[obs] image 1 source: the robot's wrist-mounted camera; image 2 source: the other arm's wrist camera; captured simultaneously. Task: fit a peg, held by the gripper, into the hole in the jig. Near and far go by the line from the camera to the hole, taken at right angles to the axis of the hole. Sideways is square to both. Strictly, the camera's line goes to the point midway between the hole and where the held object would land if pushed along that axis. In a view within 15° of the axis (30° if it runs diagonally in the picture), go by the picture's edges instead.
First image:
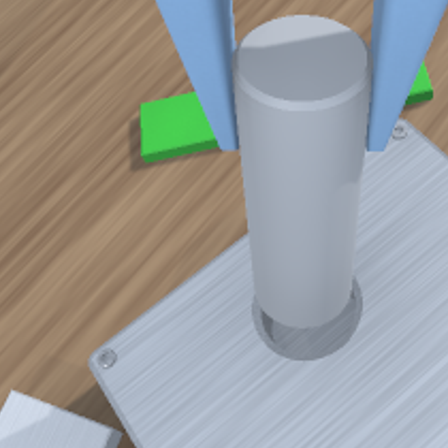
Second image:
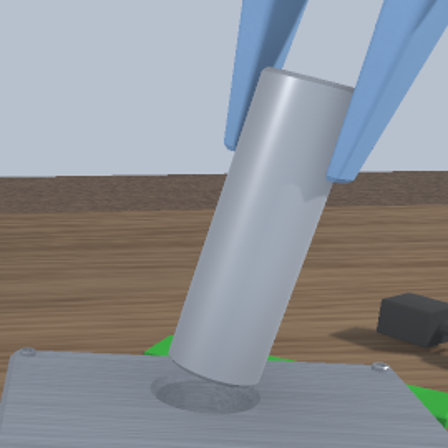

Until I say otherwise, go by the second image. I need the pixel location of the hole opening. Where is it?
(204, 391)
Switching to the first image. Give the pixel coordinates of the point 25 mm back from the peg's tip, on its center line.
(302, 230)
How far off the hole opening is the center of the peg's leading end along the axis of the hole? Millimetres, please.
6 mm
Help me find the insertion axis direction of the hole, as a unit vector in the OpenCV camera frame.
[0.17, 0.53, 0.83]
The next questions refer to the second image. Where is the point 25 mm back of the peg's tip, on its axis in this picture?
(242, 284)
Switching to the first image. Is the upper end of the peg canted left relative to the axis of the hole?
No
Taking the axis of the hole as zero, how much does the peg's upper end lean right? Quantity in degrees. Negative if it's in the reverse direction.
12
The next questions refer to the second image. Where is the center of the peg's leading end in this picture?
(212, 369)
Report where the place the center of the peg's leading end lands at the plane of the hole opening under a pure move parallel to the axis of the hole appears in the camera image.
(210, 388)
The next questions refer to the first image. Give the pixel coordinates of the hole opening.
(306, 304)
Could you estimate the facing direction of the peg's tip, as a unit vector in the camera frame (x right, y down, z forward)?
[0.01, 0.66, 0.75]
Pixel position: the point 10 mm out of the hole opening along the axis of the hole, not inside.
(300, 290)
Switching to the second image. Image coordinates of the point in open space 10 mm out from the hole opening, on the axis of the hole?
(207, 357)
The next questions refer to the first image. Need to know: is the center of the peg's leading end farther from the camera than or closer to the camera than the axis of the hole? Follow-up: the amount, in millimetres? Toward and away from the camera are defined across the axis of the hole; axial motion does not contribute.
3 mm farther
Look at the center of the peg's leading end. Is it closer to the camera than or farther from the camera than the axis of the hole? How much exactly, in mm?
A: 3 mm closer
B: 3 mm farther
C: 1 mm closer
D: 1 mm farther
B
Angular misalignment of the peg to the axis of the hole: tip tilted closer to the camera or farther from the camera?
Closer
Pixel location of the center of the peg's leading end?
(302, 285)
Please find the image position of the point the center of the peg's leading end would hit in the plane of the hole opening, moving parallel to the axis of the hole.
(306, 293)
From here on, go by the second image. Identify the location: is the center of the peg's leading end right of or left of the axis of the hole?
Right
